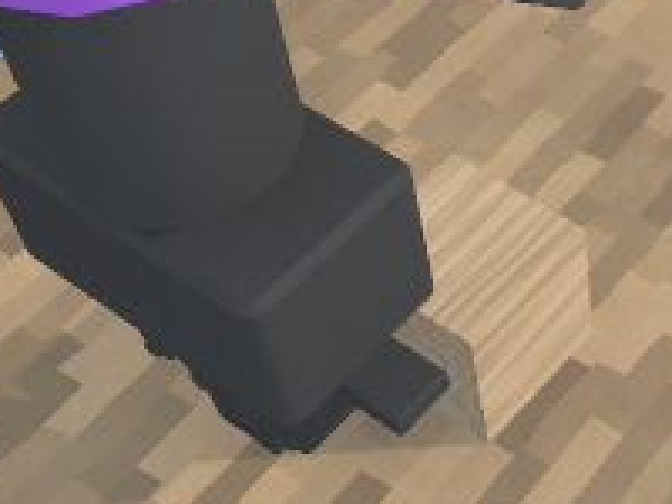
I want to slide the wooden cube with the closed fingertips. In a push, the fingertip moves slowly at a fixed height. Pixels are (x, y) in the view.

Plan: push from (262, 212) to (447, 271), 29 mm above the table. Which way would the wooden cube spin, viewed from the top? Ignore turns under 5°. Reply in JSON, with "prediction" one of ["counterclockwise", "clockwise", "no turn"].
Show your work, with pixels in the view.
In the view, it goes mostly right.
The center of mass is at (470, 297). Projected to the push's height, it's at (466, 278).
The push's line passes through the center of mass.
Pushing right, through the center of mass, slides it with almost no turn.
Answer: {"prediction": "no turn"}
